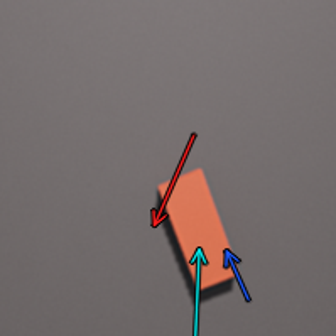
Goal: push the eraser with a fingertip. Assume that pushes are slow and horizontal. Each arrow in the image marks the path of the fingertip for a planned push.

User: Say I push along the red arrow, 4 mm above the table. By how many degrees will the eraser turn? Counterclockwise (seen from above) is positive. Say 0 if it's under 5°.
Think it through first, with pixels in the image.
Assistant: The push goes from (194, 135) to (154, 225).
In the image, it goes mostly down.
The center of mass is at (198, 230).
The push's line passes left of the center of mass.
Pushing down, left of the center of mass, turns it counterclockwise.
Answer: 38
